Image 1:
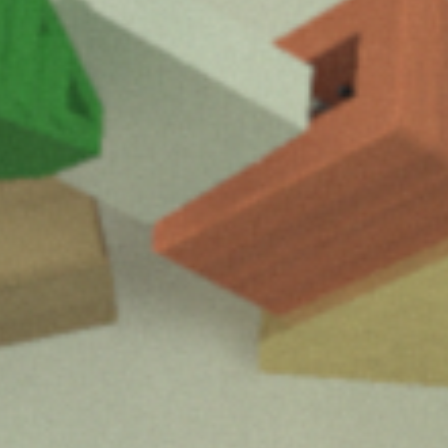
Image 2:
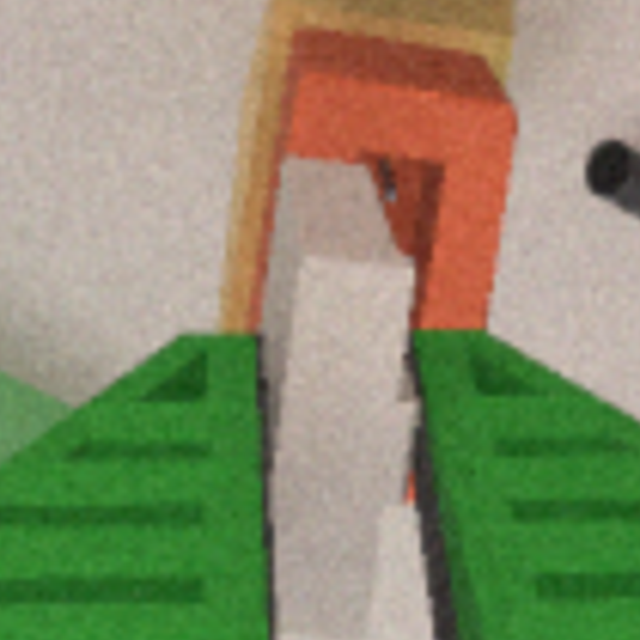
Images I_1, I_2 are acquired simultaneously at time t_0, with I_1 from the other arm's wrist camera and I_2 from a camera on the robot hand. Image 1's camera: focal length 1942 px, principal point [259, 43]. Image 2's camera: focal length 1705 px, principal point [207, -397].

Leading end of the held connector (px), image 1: [231, 150]
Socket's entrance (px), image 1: [272, 110]
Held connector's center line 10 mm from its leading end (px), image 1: [123, 91]
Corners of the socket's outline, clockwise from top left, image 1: [197, 123], [360, 30], [355, 97], [189, 187]
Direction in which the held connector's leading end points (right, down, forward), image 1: [0.77, 0.45, 0.46]
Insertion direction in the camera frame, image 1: [0.74, 0.45, 0.49]
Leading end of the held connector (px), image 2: [306, 298]
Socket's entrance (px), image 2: [380, 293]
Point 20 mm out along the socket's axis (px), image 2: [414, 440]
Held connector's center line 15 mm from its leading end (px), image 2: [324, 397]
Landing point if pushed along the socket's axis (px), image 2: [303, 278]
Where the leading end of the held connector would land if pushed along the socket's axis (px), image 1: [264, 169]
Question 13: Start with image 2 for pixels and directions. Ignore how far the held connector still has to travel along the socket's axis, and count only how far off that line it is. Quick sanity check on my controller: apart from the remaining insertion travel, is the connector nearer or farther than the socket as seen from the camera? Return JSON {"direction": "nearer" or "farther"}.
{"direction": "nearer"}
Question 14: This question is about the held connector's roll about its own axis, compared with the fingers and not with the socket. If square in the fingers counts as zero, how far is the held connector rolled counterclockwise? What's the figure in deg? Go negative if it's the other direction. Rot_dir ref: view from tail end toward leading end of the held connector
-9
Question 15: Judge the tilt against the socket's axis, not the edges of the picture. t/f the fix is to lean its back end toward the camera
false
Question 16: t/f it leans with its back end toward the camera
true
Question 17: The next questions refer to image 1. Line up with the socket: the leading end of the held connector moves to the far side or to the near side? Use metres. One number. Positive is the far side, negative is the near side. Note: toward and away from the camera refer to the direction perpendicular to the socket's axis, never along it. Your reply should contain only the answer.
0.0032
